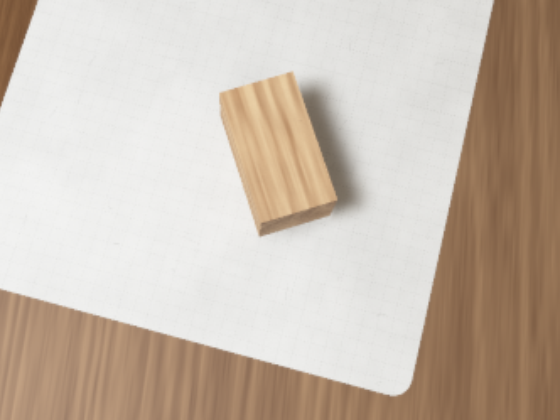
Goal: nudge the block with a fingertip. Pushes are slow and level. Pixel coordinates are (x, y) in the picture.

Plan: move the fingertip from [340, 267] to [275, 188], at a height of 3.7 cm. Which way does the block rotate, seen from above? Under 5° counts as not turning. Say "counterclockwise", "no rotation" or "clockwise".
clockwise
